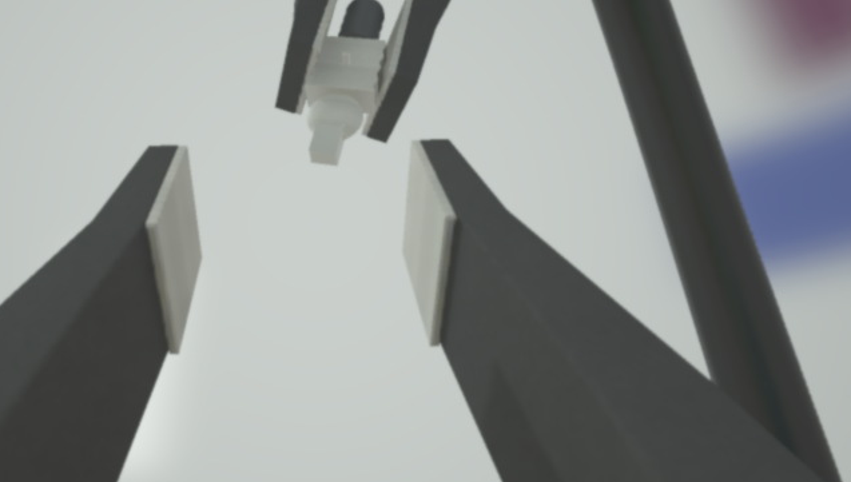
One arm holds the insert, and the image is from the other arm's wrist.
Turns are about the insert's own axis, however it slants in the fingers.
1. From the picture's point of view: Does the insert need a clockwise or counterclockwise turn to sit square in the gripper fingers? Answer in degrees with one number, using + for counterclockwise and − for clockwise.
-18
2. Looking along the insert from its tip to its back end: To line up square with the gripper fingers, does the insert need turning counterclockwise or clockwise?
Clockwise
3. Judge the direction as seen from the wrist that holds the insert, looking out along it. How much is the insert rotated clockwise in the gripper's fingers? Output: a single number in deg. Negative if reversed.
18
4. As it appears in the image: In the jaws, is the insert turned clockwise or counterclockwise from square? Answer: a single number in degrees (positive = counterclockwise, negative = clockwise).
18
